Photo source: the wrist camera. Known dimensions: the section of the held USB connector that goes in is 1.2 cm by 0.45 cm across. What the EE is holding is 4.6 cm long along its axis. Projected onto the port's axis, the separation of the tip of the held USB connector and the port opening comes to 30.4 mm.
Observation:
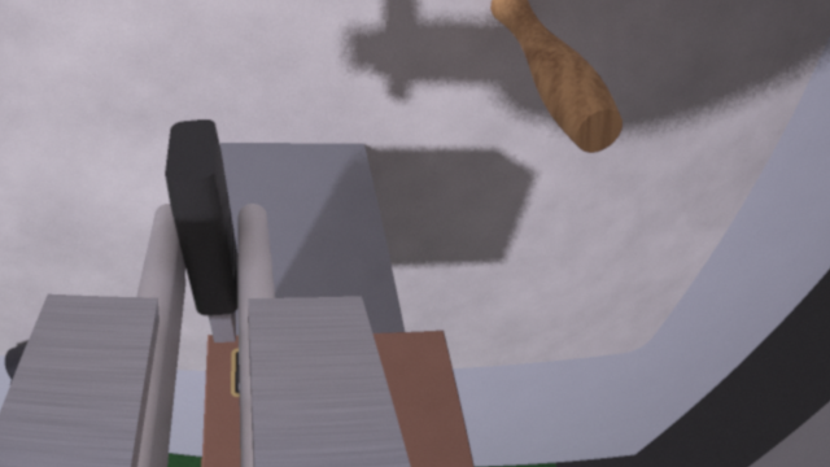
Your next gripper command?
Tilt the held USB connector's tail end 7 deg to the right, pivoting on its tip. Move the held USB connector 5 mm to the right and 6 mm further from the camera. Then slide it straight in.
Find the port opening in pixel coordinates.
x=245, y=372
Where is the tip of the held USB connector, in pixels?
x=225, y=319
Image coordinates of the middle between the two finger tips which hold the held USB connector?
x=211, y=248
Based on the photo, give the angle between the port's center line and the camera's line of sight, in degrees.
32
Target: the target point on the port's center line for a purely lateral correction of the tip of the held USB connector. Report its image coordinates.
x=247, y=298
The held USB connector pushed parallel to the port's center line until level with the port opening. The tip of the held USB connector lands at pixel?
x=226, y=391
